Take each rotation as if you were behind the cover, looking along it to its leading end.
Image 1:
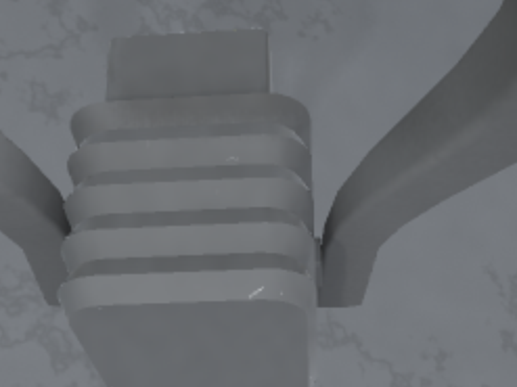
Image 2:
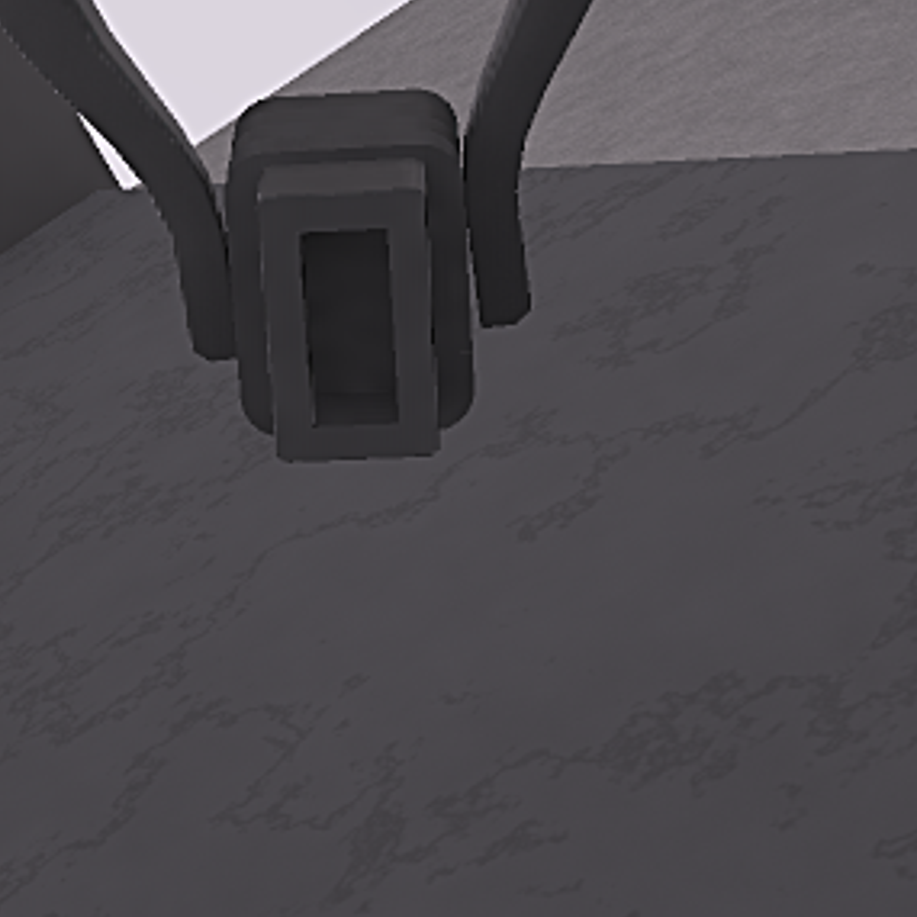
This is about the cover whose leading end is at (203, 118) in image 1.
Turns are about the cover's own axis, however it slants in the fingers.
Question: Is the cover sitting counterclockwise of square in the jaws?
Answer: Yes
